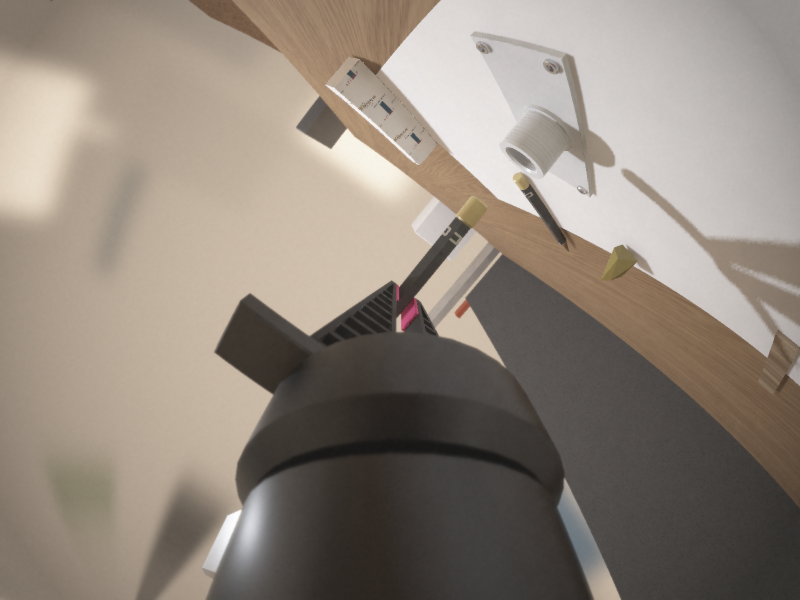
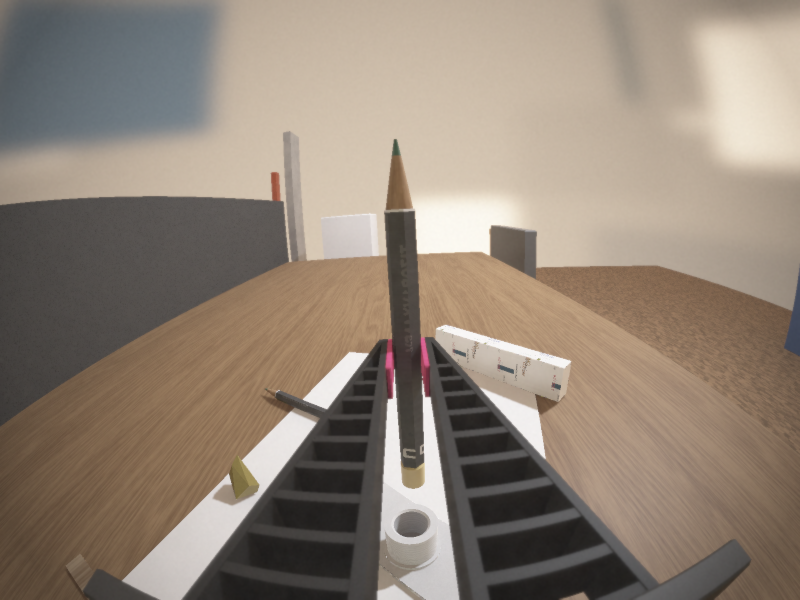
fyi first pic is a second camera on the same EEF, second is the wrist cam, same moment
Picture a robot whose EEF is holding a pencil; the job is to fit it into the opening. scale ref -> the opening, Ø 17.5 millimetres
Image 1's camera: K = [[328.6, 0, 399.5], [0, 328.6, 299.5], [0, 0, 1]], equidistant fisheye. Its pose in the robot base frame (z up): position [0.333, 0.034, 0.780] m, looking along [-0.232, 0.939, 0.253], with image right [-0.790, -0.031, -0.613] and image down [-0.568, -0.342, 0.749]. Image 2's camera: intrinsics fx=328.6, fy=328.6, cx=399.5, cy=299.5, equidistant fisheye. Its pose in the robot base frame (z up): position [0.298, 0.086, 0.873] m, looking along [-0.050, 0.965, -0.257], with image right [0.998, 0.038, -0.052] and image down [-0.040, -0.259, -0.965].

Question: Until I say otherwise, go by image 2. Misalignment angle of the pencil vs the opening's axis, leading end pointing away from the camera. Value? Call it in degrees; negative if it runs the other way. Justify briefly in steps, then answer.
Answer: If it were straight, the pencil would be seen about 43° from end-on
It's seen about 43° from end-on
Its rear end leans 43 - 43 = 0°
Final answer: 0

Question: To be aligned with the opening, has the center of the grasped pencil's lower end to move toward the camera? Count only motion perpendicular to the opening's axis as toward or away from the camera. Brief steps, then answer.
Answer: Image 2: leading end at (413, 482), opening at (410, 523)
Image 1: leading end at (480, 201), opening at (521, 160)
Let g be the gap along the axis, d the offset away from image 2's camera, and s the offset to the right in image 2
s ≈ 2.2 mm
In image 2 it looks 19.4 mm out along the axis: 0.59 g + 0.81 d - 0.01 s = 19.4
In image 1 it looks 28.7 mm out along the axis: 0.95 g + 0.29 d - 0.06 s = 28.7
Solving: g = 29.6 mm, d = 2.4 mm
Final answer: Yes

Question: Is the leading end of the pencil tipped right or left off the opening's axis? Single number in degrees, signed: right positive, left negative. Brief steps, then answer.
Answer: Leading end at (413, 482)
50 mm back along its center line: (409, 391)
If it were straight, that would be at (409, 391)
The difference has a component of 0.3 px left
At about 2.65 px/mm, that's 0.3 / 2.65 = 0.1 mm
Its rear end leans asin(0.1 / 50) = 0° that way
Final answer: 0

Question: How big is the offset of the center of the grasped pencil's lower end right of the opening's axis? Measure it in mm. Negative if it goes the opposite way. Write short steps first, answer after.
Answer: Leading end at (413, 482), opening at (410, 523)
Gap along the axis ≈ 29.5 mm
Pushed straight in, it lands at (415, 519)
Its miss has a component of 4.4 px right
Scale that way ≈ 1.98 px/mm
Offset = 4.4 / 1.98 = 2.2 mm
Final answer: +2.2
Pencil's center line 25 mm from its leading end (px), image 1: (449, 240)
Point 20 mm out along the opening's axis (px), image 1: (497, 190)
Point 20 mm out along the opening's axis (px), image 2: (409, 499)
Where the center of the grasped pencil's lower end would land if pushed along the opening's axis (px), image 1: (516, 158)
